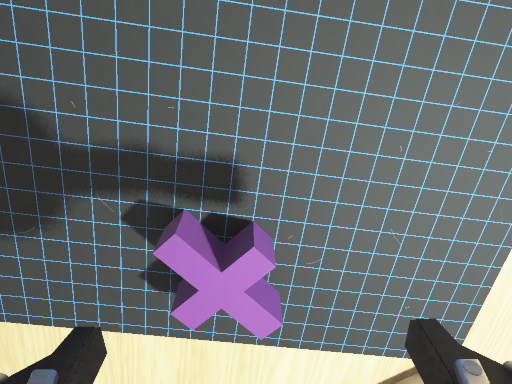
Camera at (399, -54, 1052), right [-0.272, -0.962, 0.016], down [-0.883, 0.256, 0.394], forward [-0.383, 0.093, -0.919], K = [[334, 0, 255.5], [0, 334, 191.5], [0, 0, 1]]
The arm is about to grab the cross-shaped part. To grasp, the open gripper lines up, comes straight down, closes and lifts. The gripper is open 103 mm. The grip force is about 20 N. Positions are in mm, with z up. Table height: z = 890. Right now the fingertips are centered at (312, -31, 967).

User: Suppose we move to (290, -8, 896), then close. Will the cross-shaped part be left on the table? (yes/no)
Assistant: no
